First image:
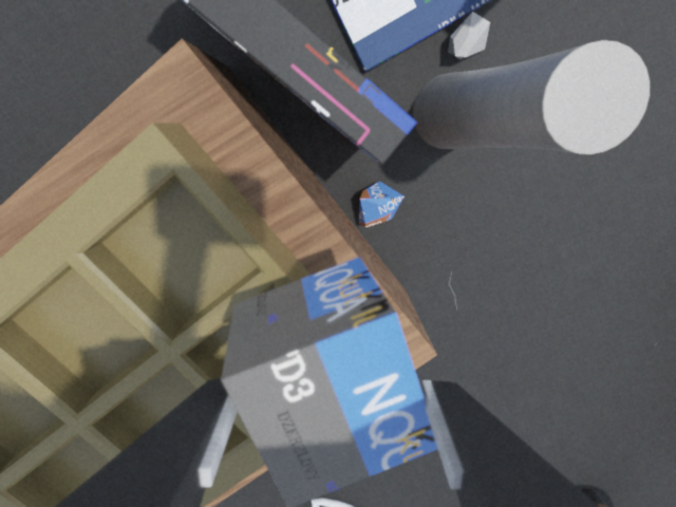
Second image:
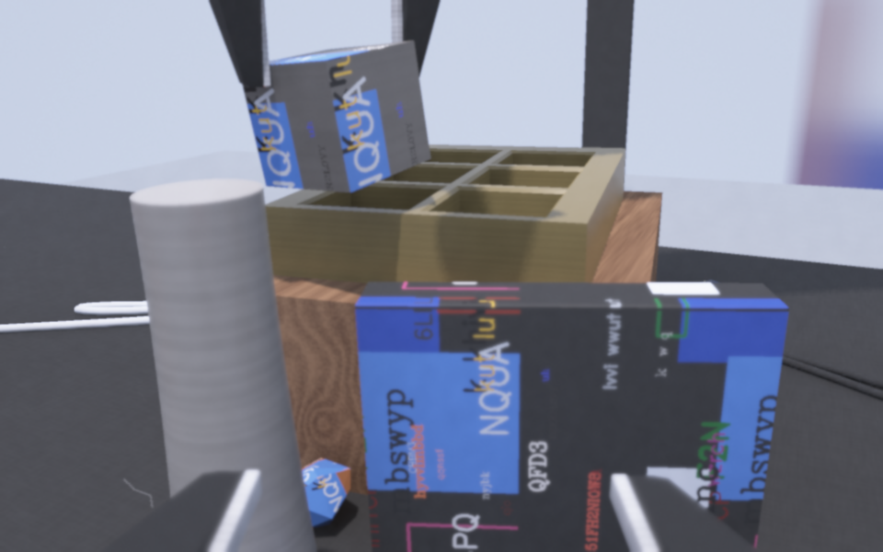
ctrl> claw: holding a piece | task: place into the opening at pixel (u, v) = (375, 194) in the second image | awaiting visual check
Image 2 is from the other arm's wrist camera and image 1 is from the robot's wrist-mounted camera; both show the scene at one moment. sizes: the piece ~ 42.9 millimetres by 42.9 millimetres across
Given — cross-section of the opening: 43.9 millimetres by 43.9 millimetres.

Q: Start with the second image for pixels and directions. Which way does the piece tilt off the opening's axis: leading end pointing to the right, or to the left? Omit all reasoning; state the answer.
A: Right
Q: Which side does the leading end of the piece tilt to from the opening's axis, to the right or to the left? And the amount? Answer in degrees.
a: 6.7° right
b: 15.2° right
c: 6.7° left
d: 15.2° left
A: a
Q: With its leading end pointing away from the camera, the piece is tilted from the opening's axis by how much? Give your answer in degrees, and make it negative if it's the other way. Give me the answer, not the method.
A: 2.5
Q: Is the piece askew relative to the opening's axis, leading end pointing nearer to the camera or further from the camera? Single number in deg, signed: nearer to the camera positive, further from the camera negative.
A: -2.5
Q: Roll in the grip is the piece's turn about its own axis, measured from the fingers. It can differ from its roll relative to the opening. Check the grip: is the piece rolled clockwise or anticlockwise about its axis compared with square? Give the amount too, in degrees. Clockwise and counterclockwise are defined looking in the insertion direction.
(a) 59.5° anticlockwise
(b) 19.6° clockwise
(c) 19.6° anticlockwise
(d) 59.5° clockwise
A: c
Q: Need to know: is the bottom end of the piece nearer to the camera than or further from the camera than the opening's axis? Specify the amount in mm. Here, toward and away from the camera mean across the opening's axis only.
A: Nearer, 26.0 mm
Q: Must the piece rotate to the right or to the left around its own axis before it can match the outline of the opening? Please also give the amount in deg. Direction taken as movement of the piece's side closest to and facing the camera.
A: Right, 19.1°
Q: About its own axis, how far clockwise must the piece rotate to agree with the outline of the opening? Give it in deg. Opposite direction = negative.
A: -19.1
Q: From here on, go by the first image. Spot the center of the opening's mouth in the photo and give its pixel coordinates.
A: (267, 363)
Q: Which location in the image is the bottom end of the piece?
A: (319, 335)
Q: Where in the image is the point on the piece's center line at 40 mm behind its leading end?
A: (338, 412)
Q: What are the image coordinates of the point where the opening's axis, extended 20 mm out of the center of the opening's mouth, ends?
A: (259, 395)
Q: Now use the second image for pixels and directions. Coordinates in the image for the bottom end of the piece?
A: (349, 172)
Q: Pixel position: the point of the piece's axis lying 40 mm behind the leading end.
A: (327, 59)
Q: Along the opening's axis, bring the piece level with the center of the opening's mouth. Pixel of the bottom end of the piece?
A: (351, 210)
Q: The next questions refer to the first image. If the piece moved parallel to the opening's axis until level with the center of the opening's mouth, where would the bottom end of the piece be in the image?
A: (319, 317)
